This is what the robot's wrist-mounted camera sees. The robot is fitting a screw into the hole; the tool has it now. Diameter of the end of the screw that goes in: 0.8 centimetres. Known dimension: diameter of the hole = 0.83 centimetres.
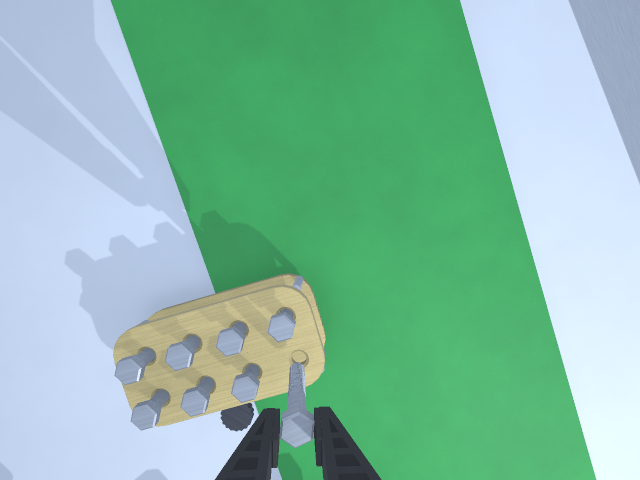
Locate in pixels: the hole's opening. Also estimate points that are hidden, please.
[298, 359]
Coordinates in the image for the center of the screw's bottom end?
[296, 369]
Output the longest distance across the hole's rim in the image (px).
15
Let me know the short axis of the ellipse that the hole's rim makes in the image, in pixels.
15
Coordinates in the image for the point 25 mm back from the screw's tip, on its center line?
[296, 392]
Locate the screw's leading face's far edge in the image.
[295, 376]
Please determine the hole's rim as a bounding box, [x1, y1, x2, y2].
[291, 352, 306, 366]
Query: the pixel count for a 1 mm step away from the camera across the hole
1.8
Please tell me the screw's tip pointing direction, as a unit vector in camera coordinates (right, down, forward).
[-0.06, -0.08, 0.99]
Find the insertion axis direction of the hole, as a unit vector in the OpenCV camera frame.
[0.02, -0.09, 1.00]
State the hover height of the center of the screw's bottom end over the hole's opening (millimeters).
13.0
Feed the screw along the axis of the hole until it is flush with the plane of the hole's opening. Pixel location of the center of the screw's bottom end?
[298, 359]
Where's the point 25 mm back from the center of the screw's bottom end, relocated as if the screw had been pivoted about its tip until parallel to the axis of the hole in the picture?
[292, 393]
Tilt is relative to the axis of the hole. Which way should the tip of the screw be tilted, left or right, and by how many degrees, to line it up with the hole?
Right, 4.4 degrees
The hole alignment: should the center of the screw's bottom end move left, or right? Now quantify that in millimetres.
0.0 mm
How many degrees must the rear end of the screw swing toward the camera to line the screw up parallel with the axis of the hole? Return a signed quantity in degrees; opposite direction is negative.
-1.4
